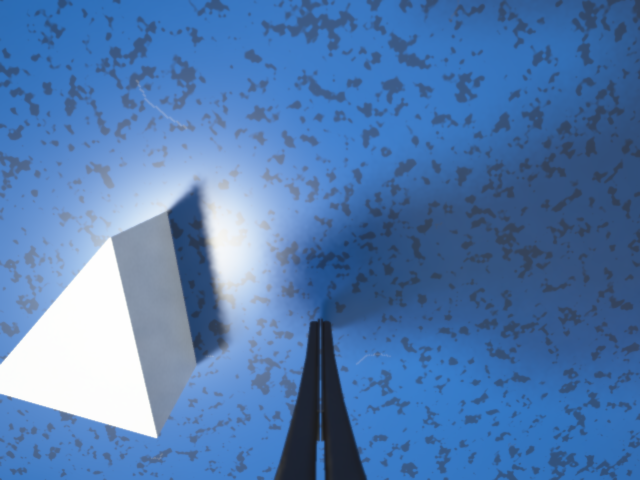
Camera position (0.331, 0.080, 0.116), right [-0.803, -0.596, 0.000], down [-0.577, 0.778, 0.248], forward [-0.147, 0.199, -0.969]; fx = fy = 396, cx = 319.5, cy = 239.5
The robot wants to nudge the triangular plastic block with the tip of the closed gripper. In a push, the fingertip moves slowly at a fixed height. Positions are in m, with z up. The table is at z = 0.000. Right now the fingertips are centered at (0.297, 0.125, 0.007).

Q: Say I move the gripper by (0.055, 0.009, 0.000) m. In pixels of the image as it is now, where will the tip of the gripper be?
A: (149, 251)

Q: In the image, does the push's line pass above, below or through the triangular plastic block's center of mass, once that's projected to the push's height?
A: Above it

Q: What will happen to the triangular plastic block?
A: It slides, and turns counterclockwise by about 25° (seen from above).

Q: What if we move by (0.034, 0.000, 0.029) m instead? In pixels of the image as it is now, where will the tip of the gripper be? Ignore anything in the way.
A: (195, 309)
